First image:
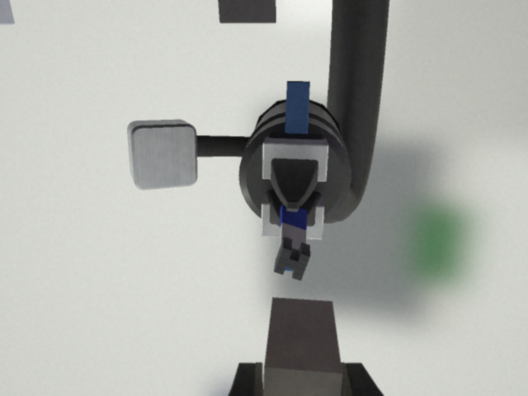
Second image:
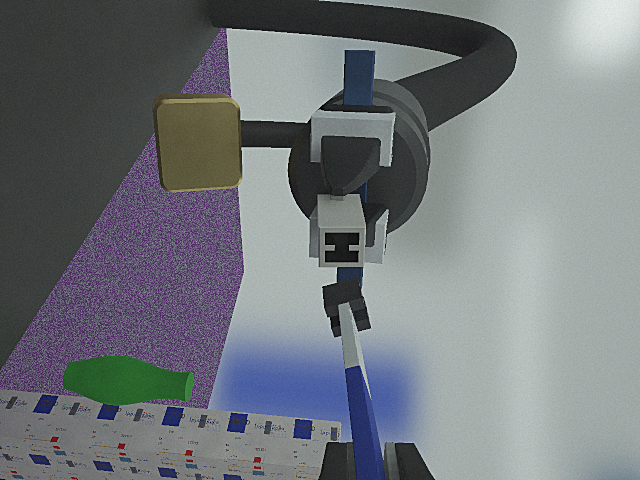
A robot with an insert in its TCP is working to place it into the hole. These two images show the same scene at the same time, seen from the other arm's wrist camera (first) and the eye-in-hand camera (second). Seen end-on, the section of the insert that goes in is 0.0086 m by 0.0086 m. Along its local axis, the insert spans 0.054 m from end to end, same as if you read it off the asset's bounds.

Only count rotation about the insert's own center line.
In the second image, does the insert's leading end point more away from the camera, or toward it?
away
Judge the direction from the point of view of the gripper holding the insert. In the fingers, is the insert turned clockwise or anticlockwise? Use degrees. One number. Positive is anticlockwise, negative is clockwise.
+16.2
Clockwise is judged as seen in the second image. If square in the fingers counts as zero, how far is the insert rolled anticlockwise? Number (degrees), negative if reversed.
+16.2
